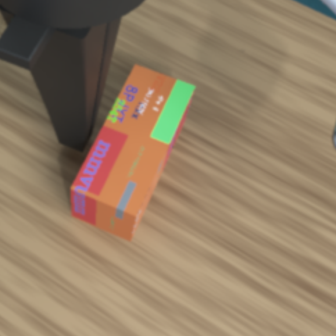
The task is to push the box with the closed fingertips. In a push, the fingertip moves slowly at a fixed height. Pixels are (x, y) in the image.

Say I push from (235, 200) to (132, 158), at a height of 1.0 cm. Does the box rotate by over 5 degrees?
No.

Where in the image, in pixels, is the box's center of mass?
(132, 152)

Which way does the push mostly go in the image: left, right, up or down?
left
